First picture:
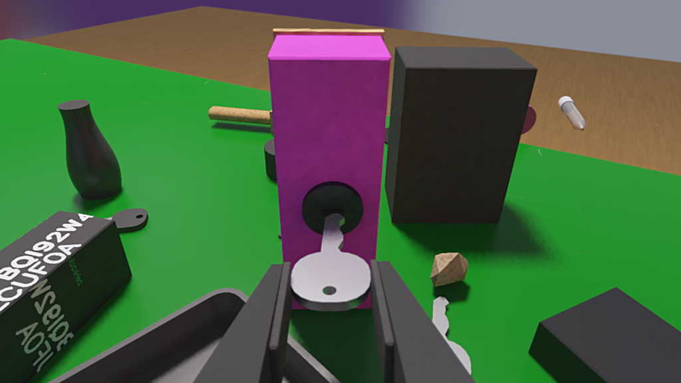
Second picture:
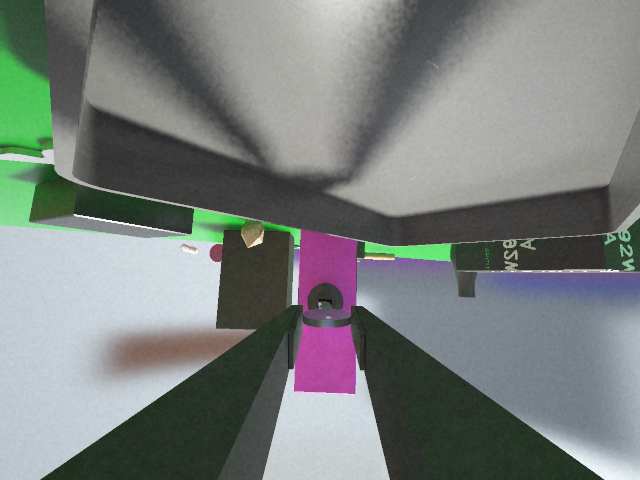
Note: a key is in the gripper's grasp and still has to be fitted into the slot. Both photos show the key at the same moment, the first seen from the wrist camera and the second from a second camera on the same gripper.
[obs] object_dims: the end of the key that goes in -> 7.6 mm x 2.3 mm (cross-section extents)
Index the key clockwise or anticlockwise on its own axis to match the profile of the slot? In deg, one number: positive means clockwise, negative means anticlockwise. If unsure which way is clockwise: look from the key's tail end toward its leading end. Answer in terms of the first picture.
+1
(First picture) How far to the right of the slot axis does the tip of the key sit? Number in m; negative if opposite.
+0.001
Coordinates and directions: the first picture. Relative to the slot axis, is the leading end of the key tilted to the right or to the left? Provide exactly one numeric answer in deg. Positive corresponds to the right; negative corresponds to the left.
+4
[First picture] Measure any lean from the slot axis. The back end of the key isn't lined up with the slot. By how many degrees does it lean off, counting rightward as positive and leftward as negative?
-4°
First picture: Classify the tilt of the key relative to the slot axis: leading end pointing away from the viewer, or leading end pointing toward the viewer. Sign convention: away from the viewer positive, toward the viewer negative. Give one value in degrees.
+4
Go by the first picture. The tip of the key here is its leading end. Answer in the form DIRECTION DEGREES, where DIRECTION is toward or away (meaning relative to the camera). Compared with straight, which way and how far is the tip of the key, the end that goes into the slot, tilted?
away 4
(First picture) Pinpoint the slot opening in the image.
[332, 212]
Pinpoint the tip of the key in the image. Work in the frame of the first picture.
[336, 216]
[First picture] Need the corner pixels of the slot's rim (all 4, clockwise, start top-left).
[321, 208], [343, 208], [343, 215], [321, 215]
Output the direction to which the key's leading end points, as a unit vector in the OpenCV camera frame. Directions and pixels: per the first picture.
[0.03, -0.46, 0.89]
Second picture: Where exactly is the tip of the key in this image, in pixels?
[323, 303]
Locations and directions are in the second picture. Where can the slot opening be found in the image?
[325, 301]
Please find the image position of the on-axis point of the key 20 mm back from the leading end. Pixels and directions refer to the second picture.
[325, 310]
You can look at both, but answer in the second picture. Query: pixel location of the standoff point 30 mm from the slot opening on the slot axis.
[324, 307]
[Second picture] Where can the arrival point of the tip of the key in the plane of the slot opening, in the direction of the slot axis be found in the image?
[323, 302]
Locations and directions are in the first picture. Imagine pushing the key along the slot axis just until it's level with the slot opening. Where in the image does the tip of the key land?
[336, 210]
